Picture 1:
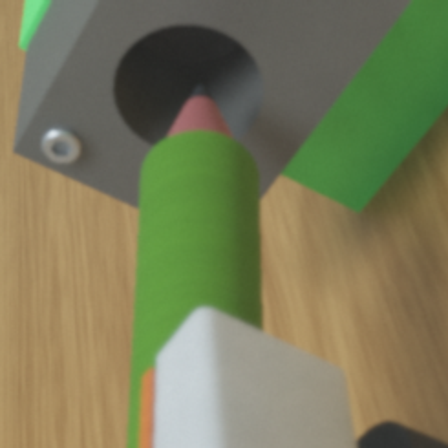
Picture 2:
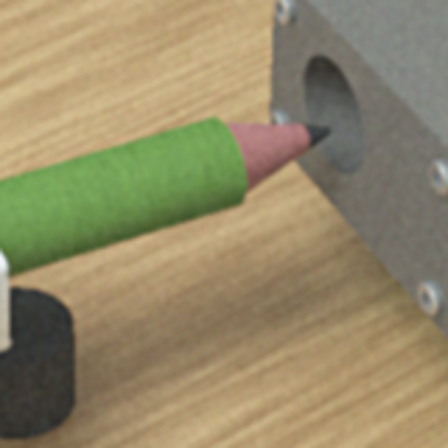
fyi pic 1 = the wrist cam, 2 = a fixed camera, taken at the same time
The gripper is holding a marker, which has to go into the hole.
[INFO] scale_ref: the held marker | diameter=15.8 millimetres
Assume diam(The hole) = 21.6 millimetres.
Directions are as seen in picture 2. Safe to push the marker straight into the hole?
No. Shift the marker 2 mm toward the top of the picture. Then guide it straight in.
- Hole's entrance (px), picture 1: [188, 92]
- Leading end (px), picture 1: [201, 89]
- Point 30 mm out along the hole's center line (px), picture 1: [185, 230]
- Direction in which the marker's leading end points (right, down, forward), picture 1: [-0.01, -0.80, 0.61]
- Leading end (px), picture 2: [328, 130]
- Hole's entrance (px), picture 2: [333, 115]
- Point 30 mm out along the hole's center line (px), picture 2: [177, 162]
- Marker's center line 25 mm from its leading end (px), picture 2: [198, 169]
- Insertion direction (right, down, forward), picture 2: [0.90, -0.27, 0.35]
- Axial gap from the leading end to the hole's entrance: 2 mm
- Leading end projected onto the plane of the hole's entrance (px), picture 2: [341, 126]
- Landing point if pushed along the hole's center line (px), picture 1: [201, 79]
